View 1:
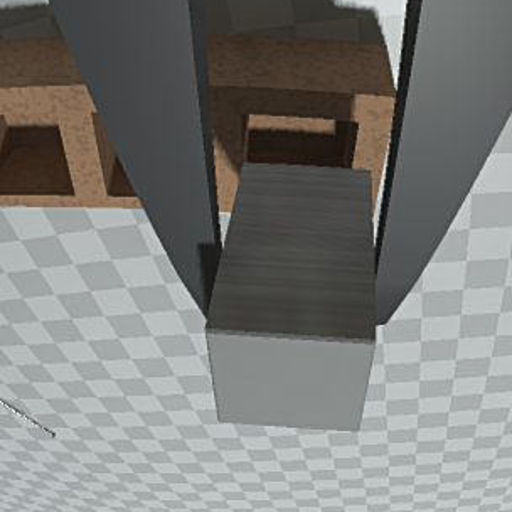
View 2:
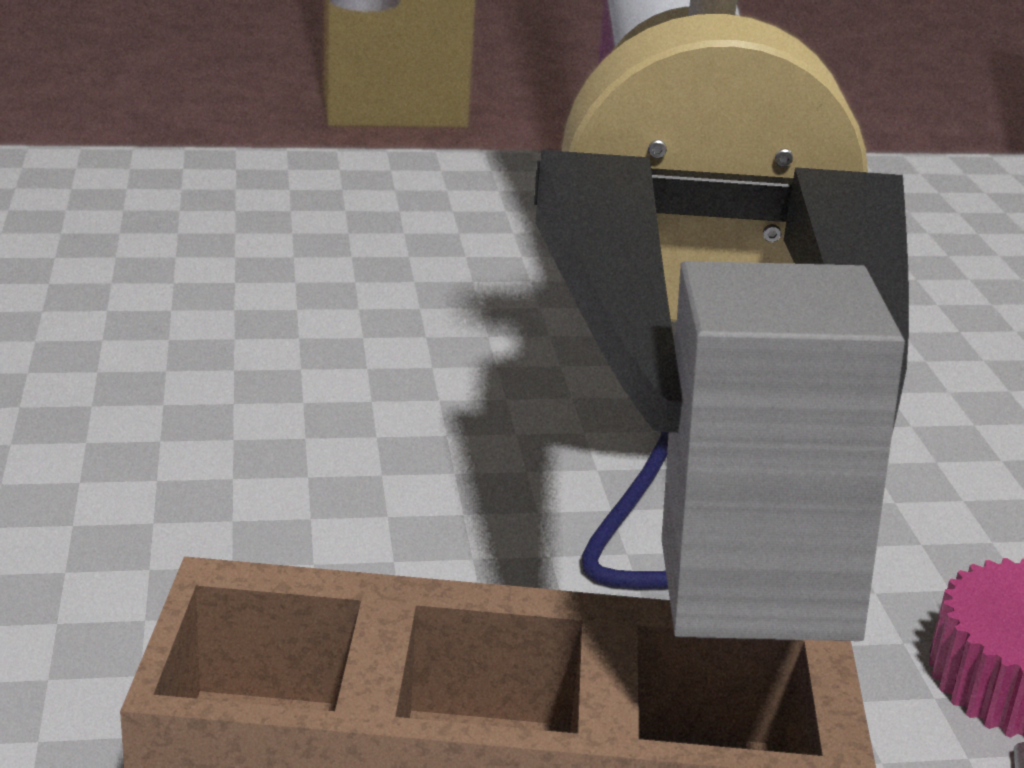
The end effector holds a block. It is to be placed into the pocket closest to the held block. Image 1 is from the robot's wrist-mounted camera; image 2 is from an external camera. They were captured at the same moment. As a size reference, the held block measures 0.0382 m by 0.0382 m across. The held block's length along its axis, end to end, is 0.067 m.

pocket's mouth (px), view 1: (297, 163)
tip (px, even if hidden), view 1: (305, 214)
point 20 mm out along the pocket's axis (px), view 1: (295, 200)
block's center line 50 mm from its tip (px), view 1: (294, 333)
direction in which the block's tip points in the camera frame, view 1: [0.07, -0.75, 0.66]
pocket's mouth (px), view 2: (725, 687)
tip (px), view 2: (757, 590)
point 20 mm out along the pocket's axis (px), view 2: (737, 615)
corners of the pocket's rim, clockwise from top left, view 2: (637, 625), (804, 640), (822, 756), (638, 739)
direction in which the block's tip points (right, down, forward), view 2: [-0.02, 0.91, 0.42]
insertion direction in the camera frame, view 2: [-0.07, 0.87, 0.49]
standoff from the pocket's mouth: 26.7 mm
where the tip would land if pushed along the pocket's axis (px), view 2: (740, 687)
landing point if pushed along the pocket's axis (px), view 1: (306, 162)
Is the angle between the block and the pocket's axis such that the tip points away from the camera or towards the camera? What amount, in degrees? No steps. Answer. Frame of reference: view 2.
towards, 4°
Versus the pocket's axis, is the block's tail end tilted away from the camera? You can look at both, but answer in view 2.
yes
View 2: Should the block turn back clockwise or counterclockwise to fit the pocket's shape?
clockwise
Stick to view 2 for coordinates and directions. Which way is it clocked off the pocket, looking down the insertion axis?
Counterclockwise
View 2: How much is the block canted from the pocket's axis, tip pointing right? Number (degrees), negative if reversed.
+3
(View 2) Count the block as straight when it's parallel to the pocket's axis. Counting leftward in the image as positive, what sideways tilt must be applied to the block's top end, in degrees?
-3°
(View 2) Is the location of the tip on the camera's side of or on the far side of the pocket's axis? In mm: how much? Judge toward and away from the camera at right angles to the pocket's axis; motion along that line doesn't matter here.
far side, 1.0 mm
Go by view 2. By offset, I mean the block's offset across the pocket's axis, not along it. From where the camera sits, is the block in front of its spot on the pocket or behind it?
behind
